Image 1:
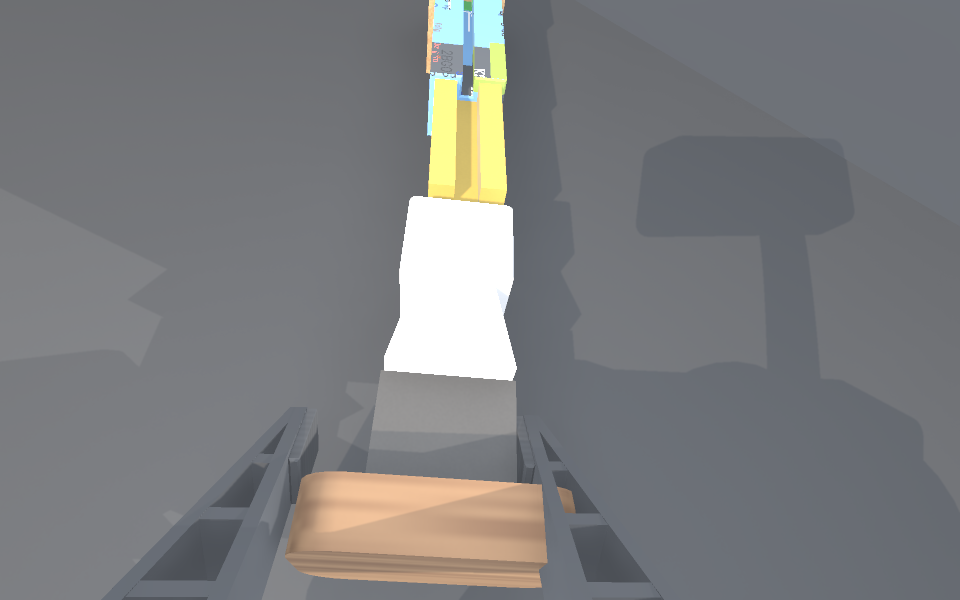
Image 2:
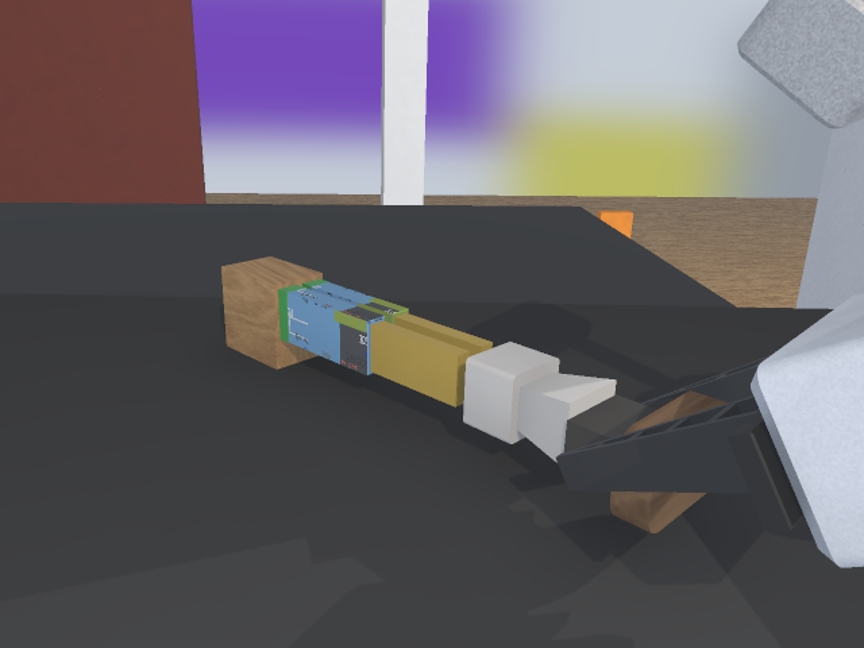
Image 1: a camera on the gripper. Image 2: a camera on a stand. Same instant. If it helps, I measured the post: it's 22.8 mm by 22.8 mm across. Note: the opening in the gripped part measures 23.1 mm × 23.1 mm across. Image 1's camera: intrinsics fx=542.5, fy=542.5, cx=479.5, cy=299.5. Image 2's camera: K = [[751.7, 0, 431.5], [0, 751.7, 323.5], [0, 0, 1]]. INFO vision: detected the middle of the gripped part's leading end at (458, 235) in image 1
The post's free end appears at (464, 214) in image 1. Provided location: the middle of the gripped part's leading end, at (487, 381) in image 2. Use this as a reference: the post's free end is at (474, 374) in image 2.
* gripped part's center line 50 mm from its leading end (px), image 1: (447, 389)
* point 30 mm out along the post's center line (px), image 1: (463, 294)
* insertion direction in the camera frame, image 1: [-0.01, -0.82, 0.57]
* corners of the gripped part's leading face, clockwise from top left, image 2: (465, 357), (512, 340), (508, 403), (462, 424)
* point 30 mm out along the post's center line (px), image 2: (533, 396)
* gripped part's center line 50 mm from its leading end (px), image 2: (591, 423)
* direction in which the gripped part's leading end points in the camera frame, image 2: [-0.71, -0.26, 0.66]
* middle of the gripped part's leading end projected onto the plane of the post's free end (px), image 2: (471, 375)
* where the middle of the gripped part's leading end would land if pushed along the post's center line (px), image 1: (458, 213)
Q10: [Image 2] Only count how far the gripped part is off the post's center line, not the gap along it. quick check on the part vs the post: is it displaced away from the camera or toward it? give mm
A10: toward the camera, 2 mm
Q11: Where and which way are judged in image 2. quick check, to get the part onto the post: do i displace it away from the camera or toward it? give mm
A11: away from the camera, 2 mm
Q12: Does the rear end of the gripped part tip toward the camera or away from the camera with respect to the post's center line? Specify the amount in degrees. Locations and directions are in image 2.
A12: toward, 2.2°
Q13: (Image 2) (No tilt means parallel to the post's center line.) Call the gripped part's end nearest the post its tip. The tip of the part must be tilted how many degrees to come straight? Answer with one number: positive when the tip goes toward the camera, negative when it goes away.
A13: +2.2°
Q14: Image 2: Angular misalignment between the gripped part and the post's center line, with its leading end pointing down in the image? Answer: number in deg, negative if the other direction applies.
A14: -1.0
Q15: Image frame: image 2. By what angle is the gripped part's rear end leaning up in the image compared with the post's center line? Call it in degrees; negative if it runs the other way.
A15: -1.0
